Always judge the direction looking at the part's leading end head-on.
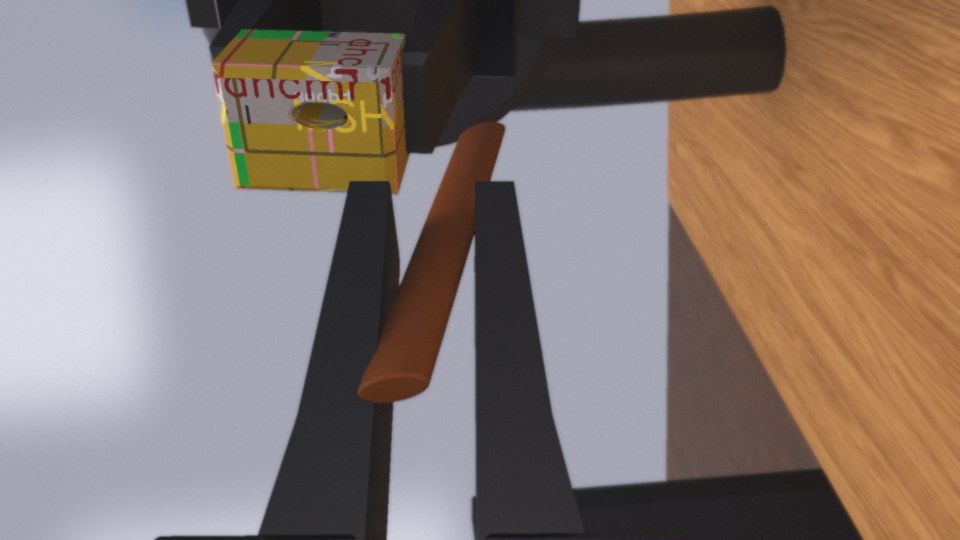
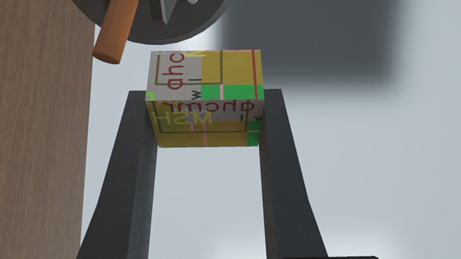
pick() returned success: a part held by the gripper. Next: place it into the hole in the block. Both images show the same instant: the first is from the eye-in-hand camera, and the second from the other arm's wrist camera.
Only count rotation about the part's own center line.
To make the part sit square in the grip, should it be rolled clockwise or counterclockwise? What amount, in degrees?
24° counterclockwise

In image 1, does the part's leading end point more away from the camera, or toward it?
away
